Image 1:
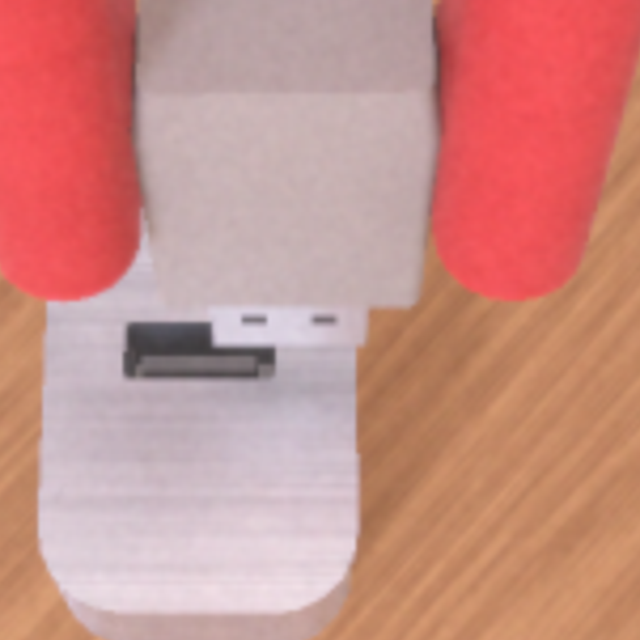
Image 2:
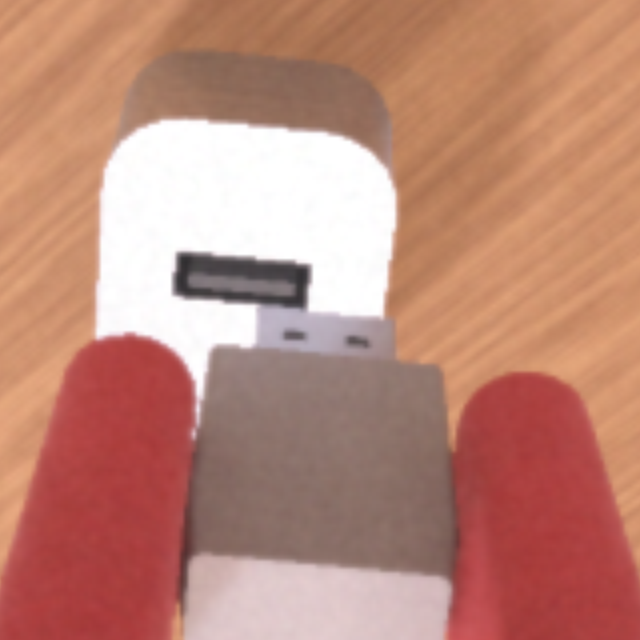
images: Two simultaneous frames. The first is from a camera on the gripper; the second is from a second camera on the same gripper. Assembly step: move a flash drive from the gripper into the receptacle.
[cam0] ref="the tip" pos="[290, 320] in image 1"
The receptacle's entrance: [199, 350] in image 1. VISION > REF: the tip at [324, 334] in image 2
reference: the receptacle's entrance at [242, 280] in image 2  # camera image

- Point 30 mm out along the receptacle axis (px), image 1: [180, 219]
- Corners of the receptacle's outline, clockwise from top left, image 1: [124, 322], [274, 322], [274, 379], [123, 379]
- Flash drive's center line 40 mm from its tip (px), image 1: [285, 69]
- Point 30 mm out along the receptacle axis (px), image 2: [223, 461]
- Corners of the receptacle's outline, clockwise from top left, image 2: [174, 249], [313, 262], [308, 311], [171, 298]
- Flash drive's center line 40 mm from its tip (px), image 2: [317, 582]
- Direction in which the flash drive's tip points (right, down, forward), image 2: [0.01, -0.49, 0.87]
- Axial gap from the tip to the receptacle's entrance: 8 mm
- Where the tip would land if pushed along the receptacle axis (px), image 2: [325, 289]
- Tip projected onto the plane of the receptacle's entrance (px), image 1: [290, 351]
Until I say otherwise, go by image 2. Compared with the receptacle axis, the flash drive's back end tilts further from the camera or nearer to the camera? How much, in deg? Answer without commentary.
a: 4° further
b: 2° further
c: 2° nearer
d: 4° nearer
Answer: d
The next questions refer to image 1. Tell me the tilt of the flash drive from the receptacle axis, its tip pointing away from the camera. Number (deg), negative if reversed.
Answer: -4
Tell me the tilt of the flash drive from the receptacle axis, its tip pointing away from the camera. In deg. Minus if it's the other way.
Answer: -4
